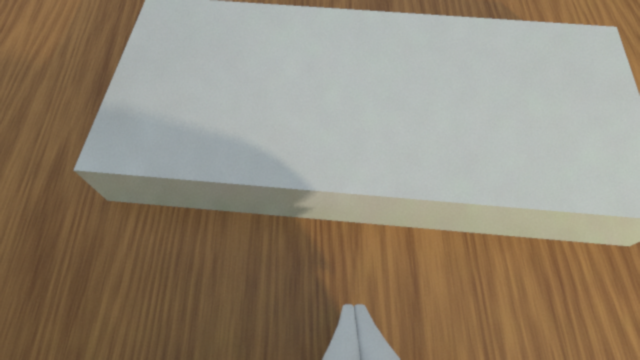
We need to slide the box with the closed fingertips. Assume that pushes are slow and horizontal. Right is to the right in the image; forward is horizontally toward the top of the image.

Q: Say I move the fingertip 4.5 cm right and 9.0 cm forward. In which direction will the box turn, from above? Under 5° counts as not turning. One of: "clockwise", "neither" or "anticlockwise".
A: anticlockwise

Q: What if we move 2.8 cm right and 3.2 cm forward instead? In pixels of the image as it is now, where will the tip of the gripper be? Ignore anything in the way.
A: (433, 211)

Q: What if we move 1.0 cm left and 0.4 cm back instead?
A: (319, 326)

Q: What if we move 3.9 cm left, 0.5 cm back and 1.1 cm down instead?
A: (226, 333)
